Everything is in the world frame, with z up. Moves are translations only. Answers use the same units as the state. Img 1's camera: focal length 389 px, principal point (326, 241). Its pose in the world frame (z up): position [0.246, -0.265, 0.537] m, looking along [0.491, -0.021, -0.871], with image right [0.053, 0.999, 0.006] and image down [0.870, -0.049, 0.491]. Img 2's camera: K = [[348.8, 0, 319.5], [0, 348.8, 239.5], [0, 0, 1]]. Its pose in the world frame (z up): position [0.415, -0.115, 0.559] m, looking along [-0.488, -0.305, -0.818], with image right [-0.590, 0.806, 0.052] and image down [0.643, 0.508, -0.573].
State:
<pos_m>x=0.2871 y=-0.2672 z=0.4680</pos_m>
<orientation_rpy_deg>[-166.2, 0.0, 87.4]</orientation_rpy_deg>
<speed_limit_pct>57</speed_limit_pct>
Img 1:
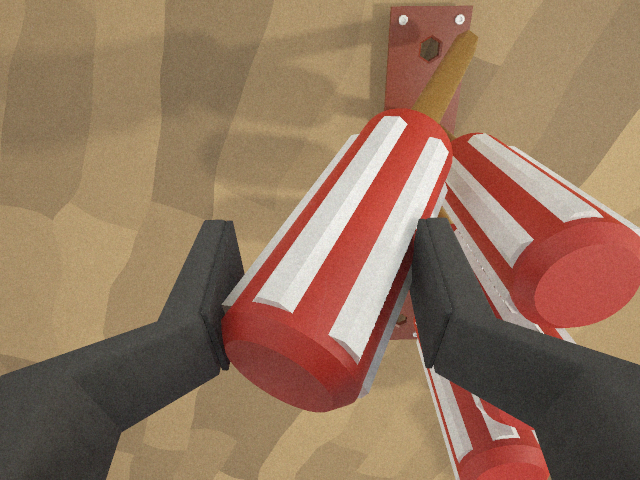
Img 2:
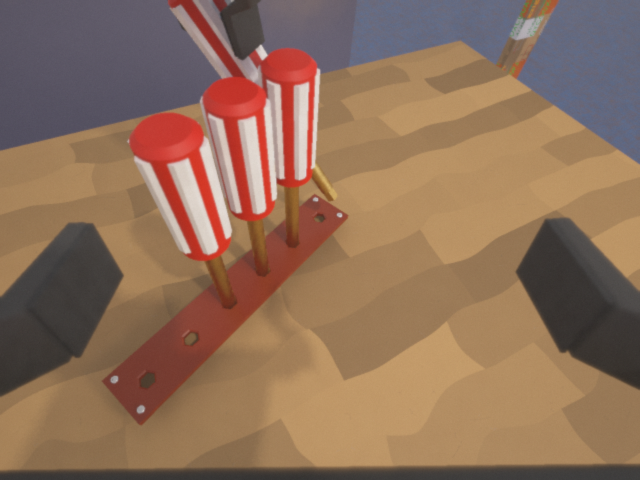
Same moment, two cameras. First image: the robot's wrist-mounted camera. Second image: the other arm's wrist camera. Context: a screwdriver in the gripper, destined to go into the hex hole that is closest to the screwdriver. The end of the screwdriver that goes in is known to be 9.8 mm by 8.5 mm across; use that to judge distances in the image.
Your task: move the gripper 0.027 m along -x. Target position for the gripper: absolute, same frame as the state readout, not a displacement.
x=0.2601 y=-0.2672 z=0.4680
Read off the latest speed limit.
57%
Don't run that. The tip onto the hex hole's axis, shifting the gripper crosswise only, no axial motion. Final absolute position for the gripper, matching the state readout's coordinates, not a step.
x=0.2910 y=-0.2754 z=0.4680
